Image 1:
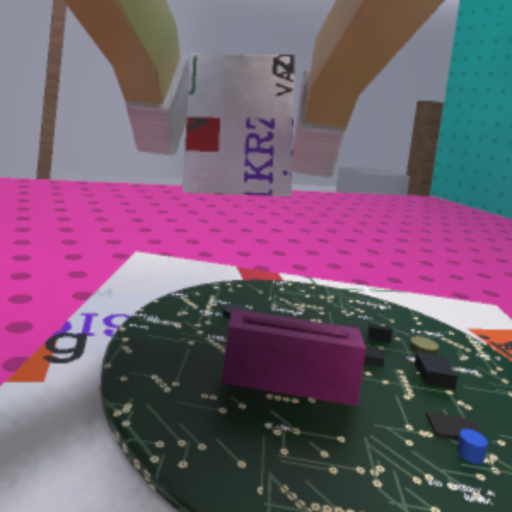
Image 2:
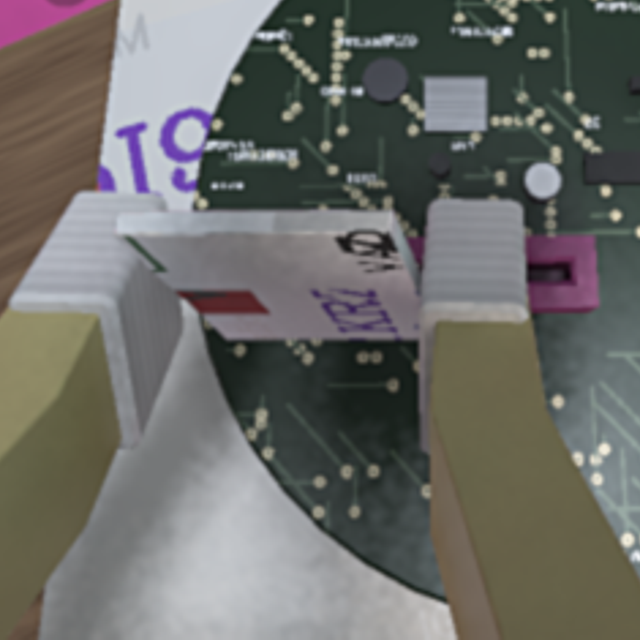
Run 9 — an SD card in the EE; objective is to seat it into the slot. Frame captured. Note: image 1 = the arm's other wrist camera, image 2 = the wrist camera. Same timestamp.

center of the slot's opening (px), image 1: [295, 327]
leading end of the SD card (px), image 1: [236, 194]
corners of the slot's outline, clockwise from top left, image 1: [245, 317], [346, 332], [347, 338], [244, 321]
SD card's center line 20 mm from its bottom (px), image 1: [240, 106]
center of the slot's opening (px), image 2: [486, 271]
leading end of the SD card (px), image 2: [333, 329]
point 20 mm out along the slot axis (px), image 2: [488, 255]
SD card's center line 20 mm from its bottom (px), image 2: [287, 269]
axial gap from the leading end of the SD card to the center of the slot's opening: 31.9 mm
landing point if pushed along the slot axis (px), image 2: [363, 341]
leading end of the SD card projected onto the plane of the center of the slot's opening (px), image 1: [219, 333]

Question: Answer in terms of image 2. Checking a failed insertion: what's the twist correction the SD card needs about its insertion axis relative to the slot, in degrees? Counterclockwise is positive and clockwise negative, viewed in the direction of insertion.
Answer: 2°

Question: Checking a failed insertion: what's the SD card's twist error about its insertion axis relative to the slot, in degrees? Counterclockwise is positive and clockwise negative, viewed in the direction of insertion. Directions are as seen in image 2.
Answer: -2°

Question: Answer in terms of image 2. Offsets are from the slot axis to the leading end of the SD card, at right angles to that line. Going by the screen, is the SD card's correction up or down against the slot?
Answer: The correction is up on the screen.

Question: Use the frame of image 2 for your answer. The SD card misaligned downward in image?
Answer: Yes

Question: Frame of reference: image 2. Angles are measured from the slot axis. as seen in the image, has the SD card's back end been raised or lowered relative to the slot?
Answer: it's been raised.

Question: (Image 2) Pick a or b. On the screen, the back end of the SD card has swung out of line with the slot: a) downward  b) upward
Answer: b
